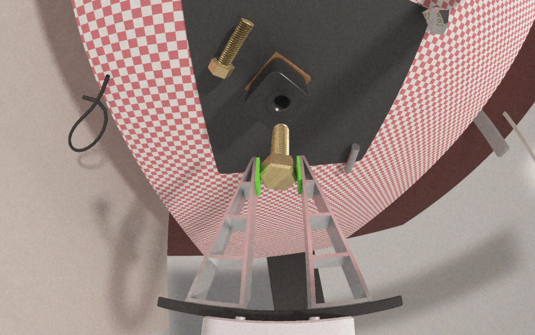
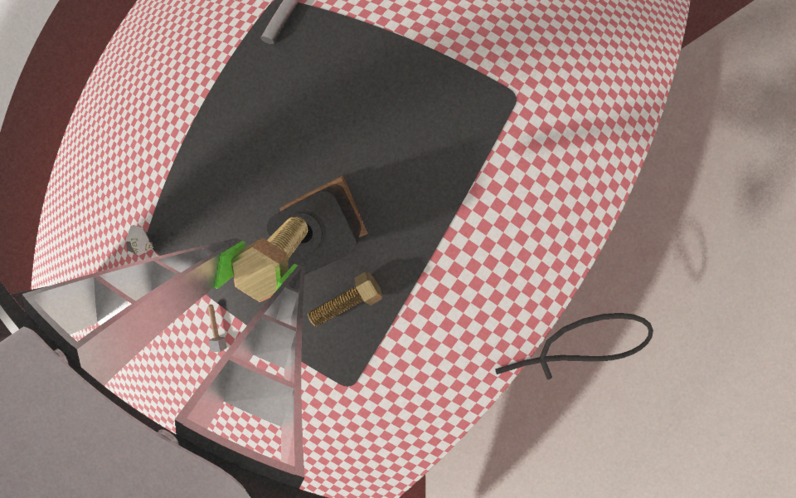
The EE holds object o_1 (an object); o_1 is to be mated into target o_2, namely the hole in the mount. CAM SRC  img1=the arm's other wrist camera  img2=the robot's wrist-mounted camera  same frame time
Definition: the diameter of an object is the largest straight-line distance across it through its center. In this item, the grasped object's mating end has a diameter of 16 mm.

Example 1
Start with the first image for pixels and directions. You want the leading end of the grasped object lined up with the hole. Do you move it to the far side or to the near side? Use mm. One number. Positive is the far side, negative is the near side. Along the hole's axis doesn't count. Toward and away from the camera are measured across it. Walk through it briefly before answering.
The first image: tip at (281, 130), hole at (281, 103)
The second image: tip at (296, 227), hole at (301, 233)
Let g be the gap along the axis, d the offset away from the first image's camera, and s the offset to the right in the first image
s ≈ 0.5 mm
In the first image it looks 26.2 mm out along the axis: 0.48 g + 0.88 d = 26.2
In the second image it looks -0.5 mm out along the axis: 0.35 g - 0.88 d + 0.33 s = -0.5
Solving: g = 30.8 mm, d = 13.0 mm
Answer: -13.0
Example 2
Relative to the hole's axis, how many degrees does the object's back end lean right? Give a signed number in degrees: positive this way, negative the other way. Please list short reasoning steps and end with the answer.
Tip at (281, 130)
50 mm back along its center line: (279, 162)
If it were straight, that would be at (279, 167)
The difference has a component of 0.7 px left
At about 1.26 px/mm, that's 0.7 / 1.26 = 0.6 mm
Its back end leans asin(0.6 / 50) = 1° that way, so its tip points right
Answer: -1
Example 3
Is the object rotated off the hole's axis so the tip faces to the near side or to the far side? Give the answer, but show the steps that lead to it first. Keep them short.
If it were straight, the object would be seen about 36° from end-on
It's seen about 30° from end-on
Its back end leans 36 - 30 = 6° to the near side, so its tip points to the far side
Answer: far side
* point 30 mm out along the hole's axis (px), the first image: (281, 118)
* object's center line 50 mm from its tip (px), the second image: (269, 259)
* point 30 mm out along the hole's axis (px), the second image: (290, 244)
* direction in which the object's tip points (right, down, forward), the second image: [-0.01, -0.39, 0.92]
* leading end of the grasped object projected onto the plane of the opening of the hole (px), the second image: (307, 217)
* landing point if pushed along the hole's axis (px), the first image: (281, 114)
